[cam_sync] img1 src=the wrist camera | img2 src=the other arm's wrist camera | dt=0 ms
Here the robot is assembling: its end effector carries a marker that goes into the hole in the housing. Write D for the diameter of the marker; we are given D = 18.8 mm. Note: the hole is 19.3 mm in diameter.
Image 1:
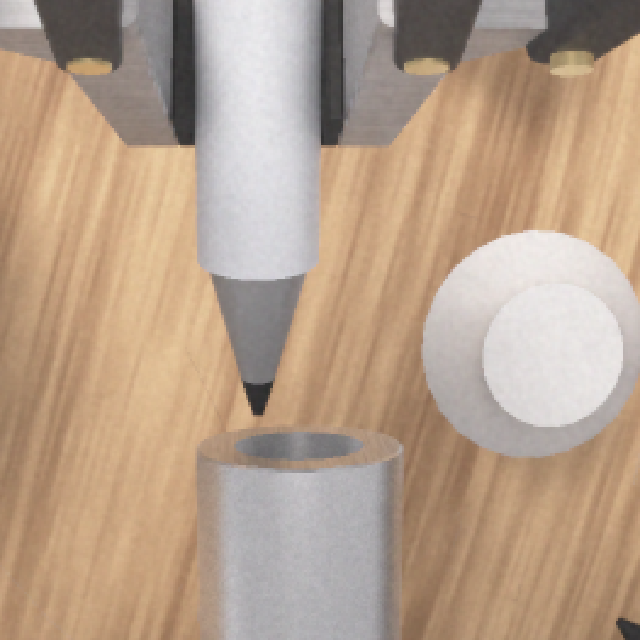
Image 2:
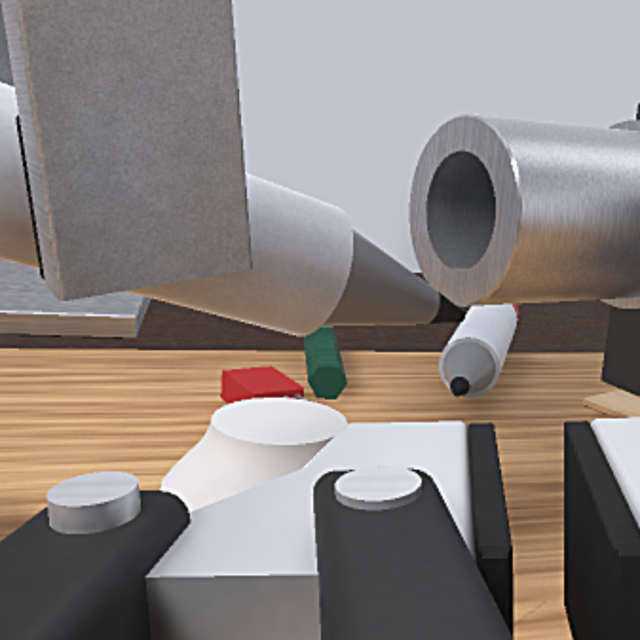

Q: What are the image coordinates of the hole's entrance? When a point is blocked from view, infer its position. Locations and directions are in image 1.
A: (299, 445)
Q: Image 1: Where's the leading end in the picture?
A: (257, 413)
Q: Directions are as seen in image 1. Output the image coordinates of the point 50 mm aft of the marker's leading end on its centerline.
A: (257, 112)
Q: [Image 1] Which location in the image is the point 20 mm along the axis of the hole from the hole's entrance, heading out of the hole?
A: (298, 313)
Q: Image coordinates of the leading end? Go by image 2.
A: (461, 316)
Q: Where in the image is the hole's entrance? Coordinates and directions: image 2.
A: (459, 211)
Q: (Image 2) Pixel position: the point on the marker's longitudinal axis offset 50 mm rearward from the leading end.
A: (156, 220)
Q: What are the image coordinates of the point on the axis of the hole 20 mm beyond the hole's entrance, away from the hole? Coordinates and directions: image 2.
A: (348, 208)
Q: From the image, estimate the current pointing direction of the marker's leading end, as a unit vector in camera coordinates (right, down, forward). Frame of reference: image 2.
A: [0.77, 0.26, 0.58]
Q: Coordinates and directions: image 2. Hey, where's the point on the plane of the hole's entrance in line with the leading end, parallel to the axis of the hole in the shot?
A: (471, 316)
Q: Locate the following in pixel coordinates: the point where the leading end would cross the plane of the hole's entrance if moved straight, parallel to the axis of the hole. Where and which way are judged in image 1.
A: (258, 424)
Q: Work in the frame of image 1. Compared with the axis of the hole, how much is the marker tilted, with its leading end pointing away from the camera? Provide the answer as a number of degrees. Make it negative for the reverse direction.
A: 17
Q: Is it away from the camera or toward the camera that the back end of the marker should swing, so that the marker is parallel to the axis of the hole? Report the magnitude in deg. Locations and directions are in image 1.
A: away, 17 deg
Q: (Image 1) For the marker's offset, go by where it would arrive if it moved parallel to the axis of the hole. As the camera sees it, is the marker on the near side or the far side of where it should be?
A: the far side
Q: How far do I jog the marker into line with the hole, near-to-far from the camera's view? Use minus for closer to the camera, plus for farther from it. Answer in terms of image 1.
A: -16 mm
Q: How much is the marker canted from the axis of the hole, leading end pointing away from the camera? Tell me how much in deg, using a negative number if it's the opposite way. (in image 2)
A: 3
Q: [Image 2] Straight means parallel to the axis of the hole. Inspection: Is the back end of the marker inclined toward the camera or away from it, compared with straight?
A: The back end is inclined 3° toward the camera.
